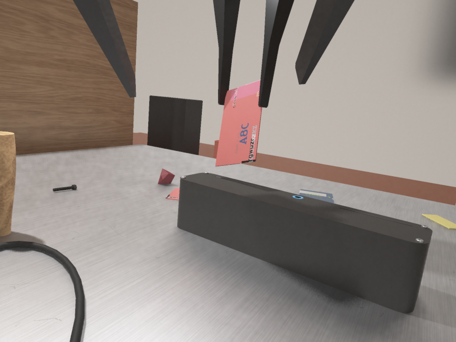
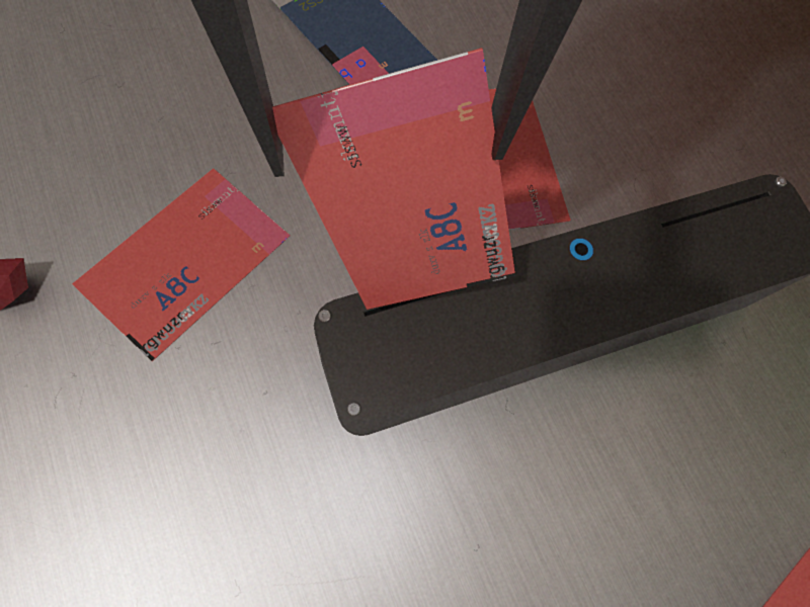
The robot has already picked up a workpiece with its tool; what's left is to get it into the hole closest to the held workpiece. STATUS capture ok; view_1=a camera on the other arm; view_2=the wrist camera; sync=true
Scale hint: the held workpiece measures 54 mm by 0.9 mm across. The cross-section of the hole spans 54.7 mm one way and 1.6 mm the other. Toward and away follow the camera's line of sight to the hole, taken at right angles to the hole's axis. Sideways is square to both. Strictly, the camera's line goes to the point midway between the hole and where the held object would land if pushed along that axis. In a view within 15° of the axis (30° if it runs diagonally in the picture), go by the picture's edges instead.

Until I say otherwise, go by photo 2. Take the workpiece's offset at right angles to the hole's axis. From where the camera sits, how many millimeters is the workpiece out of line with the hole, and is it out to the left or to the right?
2.6 mm, to the right
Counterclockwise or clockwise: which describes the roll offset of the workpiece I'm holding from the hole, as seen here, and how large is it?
Clockwise, 12°.
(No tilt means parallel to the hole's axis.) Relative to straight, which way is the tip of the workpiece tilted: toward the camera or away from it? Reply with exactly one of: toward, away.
toward
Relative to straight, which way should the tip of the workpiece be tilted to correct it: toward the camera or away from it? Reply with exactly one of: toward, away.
away
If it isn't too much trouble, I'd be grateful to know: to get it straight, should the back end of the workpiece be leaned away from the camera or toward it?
Toward
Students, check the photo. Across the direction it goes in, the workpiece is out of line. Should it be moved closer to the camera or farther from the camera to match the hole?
Farther
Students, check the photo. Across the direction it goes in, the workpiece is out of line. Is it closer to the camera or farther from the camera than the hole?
Closer
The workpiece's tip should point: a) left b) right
a
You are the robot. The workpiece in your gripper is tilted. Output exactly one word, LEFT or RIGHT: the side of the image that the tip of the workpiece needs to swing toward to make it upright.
LEFT
